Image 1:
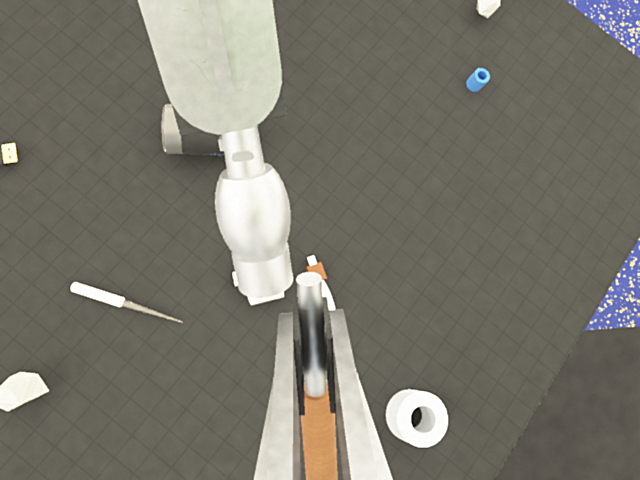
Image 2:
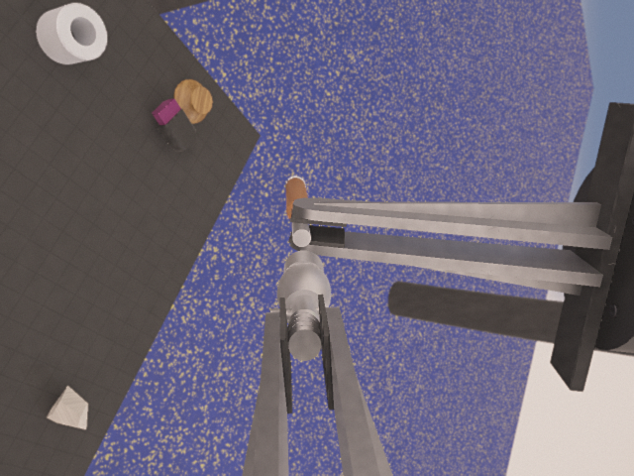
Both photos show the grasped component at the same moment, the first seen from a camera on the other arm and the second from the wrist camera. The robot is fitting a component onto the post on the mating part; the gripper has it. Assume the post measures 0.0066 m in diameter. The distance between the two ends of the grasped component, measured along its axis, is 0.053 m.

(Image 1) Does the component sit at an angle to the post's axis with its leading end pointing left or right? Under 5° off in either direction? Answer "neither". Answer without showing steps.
neither
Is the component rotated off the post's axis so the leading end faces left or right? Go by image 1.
right
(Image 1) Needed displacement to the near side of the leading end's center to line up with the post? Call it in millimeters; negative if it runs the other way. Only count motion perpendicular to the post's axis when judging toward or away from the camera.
-1
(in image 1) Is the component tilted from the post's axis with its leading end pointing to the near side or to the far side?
near side
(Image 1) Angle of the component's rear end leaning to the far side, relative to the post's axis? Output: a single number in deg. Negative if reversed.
2
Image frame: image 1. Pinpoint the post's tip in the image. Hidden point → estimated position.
[309, 278]
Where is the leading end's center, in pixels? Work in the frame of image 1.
[265, 283]
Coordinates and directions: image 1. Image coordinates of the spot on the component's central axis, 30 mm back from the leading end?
[246, 174]
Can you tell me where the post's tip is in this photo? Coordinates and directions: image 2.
[301, 238]
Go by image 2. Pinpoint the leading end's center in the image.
[303, 268]
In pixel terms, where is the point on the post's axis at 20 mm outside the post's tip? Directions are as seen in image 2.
[304, 256]
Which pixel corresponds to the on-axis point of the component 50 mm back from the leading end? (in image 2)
[304, 340]
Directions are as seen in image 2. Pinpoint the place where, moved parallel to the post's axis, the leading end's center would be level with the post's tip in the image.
[303, 267]
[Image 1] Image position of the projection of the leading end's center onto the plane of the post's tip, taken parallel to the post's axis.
[266, 284]
